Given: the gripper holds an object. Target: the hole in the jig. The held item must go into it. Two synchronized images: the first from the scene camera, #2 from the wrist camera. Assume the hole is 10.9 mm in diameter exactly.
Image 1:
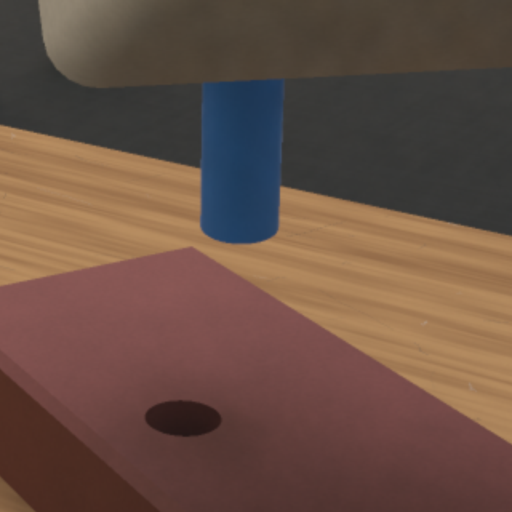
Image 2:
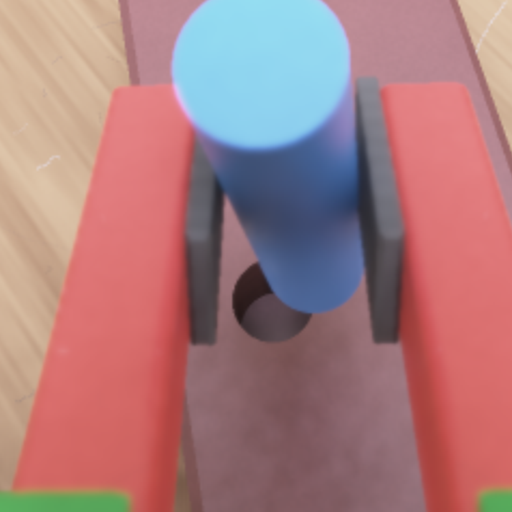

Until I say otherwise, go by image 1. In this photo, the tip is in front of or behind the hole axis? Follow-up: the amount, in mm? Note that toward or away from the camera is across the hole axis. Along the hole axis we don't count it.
2.1 mm in front
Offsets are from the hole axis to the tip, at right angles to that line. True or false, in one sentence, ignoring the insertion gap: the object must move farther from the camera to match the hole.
True, it must move farther from the camera.
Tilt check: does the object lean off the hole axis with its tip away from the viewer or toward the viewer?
away
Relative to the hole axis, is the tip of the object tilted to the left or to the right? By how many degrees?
1° right
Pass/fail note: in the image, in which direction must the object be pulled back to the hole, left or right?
Left
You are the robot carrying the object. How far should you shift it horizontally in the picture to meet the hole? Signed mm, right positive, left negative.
-6.8 mm
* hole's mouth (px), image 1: [183, 418]
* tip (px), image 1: [239, 226]
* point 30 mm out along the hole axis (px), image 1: [189, 222]
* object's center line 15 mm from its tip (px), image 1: [242, 124]
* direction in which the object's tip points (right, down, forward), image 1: [0.03, 0.90, 0.44]
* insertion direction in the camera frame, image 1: [0.00, 0.94, 0.35]
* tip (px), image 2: [314, 261]
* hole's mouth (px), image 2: [273, 299]
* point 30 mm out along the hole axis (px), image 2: [262, 221]
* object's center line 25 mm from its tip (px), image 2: [296, 196]
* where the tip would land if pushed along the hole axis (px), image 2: [316, 334]
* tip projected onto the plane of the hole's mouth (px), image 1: [231, 427]
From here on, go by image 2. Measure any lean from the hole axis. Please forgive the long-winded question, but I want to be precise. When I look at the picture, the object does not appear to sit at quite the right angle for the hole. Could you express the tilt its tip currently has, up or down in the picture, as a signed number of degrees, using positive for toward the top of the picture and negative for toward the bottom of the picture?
+5°
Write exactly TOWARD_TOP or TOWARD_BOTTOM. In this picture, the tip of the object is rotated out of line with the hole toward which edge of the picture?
TOWARD_TOP
